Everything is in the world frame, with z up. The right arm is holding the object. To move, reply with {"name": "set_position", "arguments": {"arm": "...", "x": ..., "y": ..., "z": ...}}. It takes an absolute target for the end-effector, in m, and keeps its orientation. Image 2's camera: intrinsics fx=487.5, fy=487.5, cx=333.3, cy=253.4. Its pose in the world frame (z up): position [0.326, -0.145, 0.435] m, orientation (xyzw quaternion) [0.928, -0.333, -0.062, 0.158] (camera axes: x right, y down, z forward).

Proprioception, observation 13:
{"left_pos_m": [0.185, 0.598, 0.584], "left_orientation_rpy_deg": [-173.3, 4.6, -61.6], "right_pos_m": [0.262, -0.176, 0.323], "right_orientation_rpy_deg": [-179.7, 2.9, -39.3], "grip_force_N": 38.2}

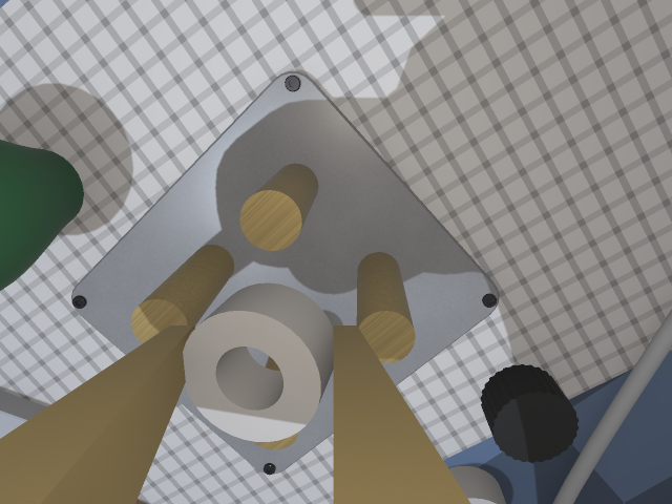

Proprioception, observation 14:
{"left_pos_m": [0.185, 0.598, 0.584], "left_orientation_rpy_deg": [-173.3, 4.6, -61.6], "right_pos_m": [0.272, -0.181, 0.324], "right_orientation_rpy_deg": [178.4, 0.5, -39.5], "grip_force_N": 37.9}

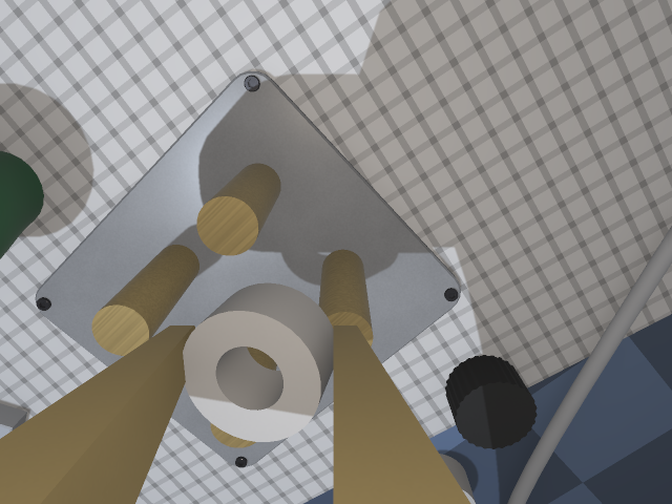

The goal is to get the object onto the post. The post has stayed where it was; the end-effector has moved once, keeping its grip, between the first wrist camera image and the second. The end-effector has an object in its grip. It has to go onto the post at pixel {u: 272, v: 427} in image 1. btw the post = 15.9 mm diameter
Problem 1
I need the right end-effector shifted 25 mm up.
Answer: {"name": "set_position", "arguments": {"arm": "right", "x": 0.272, "y": -0.181, "z": 0.349}}
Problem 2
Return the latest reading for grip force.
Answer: 37.9 N
